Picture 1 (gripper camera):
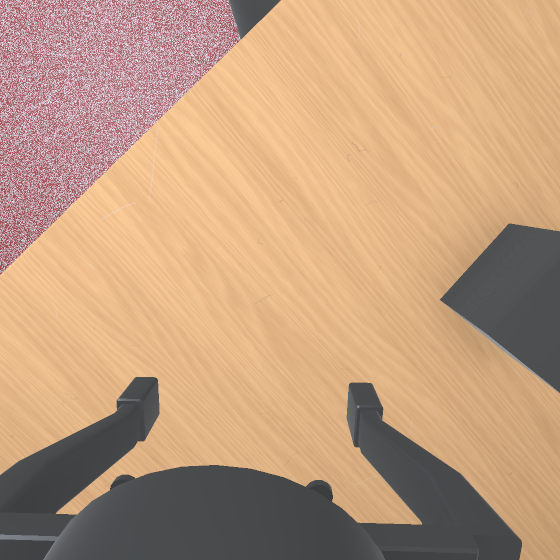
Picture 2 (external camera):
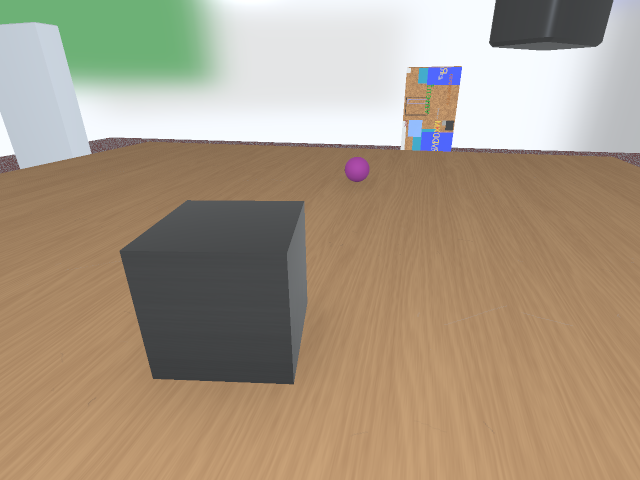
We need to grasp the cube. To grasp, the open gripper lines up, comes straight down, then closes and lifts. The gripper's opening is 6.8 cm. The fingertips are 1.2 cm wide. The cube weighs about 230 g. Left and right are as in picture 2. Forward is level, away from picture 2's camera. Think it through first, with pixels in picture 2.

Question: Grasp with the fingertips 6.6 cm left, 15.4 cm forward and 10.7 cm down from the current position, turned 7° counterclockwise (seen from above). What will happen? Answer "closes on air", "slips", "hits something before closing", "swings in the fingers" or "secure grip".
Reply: Open fingertips: (267, 257) and (340, 302)
Their height above the table: 1.9 cm
Way in: clear.
The fingers overlap it by 4.5 cm from their tips.
They meet a corner or a slope.
That's too steep for friction to hold.
Answer: slips
